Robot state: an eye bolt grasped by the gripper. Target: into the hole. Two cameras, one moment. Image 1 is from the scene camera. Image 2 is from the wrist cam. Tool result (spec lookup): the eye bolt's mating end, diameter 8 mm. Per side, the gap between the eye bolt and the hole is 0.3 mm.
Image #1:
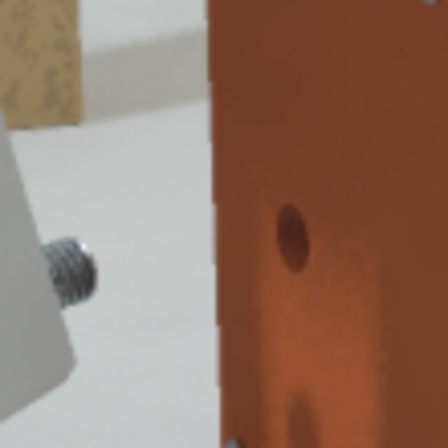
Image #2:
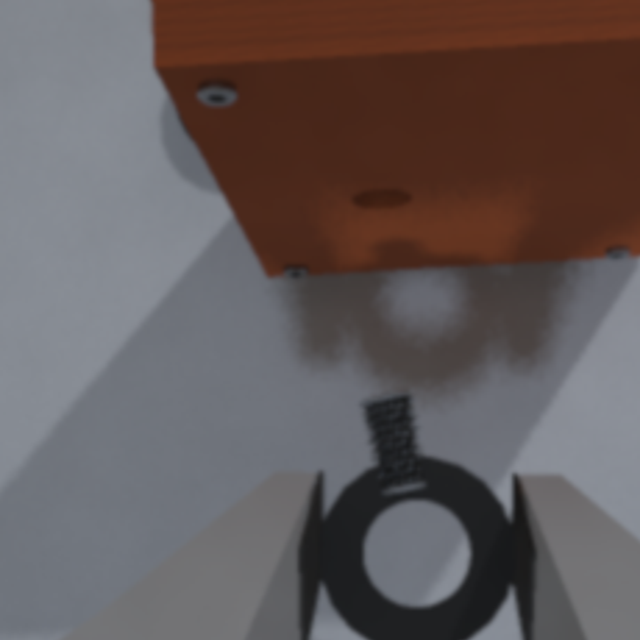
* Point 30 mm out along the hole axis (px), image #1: [67, 279]
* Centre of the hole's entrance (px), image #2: [382, 199]
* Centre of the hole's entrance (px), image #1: [292, 238]
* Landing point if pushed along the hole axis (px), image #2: [375, 197]
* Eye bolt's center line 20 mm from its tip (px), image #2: [414, 539]
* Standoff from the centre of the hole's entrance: 27.9 mm
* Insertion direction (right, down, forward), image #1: [0.88, -0.08, 0.48]
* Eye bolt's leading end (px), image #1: [80, 267]
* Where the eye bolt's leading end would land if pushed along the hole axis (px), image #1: [289, 229]
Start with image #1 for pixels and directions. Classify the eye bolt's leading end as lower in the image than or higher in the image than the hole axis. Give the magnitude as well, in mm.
1.1 mm higher
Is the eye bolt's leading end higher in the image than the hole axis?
Yes
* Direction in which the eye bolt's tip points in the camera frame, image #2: [-0.19, -0.98, 0.02]
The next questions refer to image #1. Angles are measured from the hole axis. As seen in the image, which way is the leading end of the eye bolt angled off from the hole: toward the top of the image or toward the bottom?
top
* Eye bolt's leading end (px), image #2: [385, 396]
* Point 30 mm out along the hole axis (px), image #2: [392, 411]
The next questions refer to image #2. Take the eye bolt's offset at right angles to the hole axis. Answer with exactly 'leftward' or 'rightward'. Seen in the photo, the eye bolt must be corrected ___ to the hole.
rightward
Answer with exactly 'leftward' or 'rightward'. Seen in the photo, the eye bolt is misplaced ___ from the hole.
leftward
